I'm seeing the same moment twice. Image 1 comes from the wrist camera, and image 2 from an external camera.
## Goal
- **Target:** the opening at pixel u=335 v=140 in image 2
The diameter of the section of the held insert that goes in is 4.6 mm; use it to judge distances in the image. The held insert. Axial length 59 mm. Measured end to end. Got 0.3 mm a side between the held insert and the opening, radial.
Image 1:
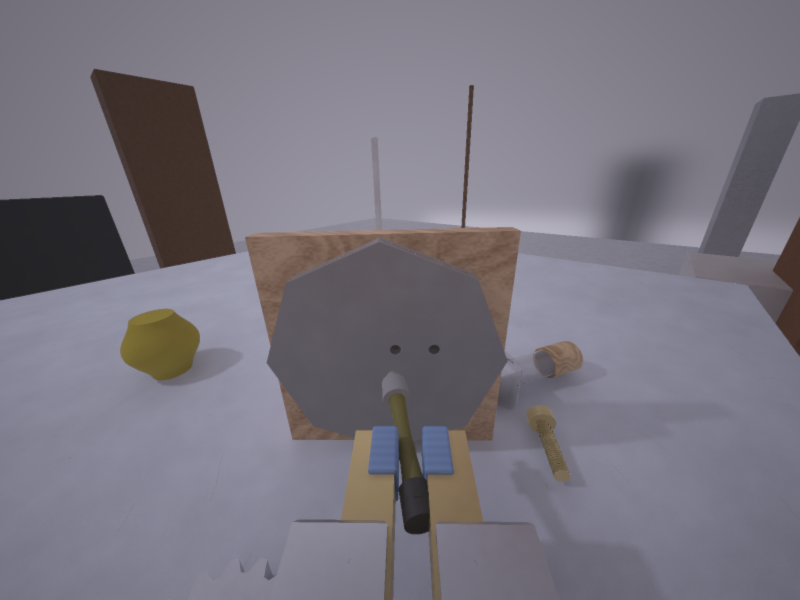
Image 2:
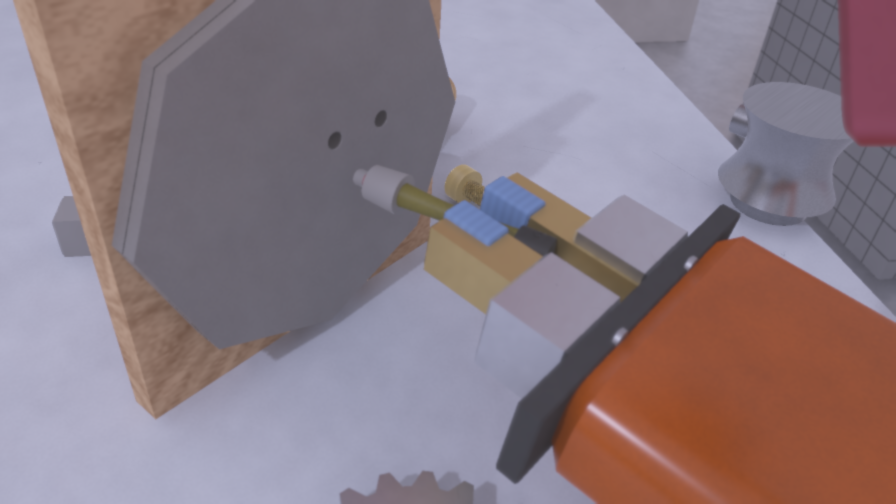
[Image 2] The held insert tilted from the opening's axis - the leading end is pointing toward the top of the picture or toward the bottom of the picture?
Down
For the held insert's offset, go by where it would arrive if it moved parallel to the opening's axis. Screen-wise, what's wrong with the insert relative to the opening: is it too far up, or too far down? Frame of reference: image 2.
It's too far down on the screen.
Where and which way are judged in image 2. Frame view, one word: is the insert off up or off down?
down
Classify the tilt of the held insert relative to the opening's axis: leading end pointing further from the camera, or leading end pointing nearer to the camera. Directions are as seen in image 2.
Nearer
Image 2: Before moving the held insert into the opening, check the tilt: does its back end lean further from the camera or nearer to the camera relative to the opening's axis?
Further
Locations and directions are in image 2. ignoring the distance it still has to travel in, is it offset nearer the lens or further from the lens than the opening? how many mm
further from the lens, 3 mm
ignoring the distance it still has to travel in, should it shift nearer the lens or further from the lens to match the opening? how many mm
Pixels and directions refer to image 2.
nearer the lens, 3 mm
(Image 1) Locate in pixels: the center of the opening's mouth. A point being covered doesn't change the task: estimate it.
(395, 350)
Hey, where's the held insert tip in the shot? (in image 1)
(392, 375)
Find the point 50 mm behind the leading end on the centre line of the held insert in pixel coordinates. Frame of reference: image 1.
(414, 487)
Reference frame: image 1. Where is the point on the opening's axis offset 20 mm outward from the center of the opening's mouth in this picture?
(393, 377)
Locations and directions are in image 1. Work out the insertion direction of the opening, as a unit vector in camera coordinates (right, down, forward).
[0.03, -0.38, 0.92]
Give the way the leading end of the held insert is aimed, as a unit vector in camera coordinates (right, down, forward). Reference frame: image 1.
[-0.15, -0.40, 0.90]
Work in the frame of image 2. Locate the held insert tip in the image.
(357, 176)
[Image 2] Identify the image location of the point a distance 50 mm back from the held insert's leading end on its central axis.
(517, 242)
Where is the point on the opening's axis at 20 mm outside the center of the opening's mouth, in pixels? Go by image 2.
(386, 167)
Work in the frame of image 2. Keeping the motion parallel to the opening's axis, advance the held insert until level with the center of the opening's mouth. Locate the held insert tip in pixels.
(332, 162)
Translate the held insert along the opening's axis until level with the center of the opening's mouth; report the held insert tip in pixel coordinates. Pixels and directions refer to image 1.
(392, 361)
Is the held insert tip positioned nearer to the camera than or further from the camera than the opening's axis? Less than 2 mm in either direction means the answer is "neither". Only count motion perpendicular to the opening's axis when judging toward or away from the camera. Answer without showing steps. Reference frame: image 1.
Further
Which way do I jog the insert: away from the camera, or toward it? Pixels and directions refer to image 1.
toward
